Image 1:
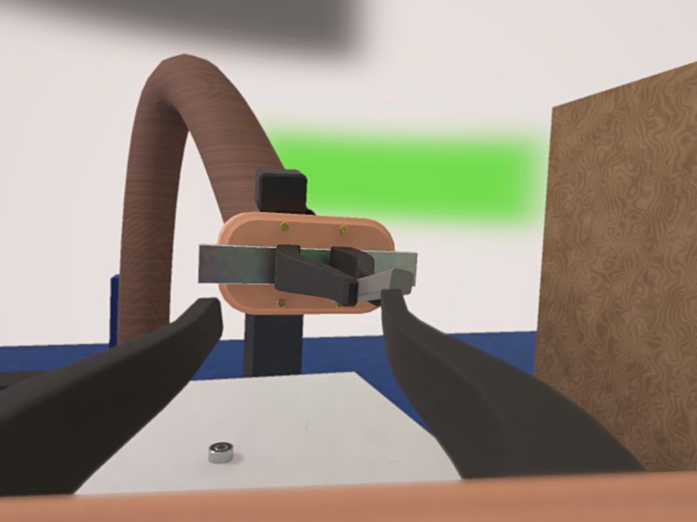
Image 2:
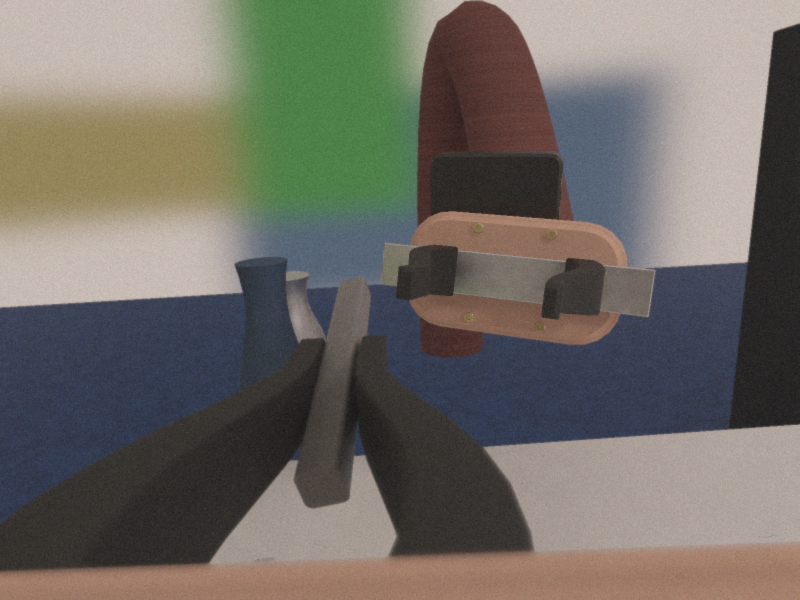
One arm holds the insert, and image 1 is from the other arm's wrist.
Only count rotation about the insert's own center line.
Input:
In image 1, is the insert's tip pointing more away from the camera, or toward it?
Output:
toward
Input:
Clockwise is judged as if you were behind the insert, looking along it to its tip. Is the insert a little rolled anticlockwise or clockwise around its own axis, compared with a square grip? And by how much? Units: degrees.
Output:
12.0 deg anticlockwise
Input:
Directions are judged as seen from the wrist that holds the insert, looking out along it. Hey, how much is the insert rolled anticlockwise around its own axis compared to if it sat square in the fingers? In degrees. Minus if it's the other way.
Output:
12.0
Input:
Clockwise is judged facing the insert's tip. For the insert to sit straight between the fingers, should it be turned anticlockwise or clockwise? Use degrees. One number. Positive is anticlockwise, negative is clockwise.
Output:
12.0
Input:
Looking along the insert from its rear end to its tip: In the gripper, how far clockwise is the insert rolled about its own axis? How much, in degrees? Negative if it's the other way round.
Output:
-12.0
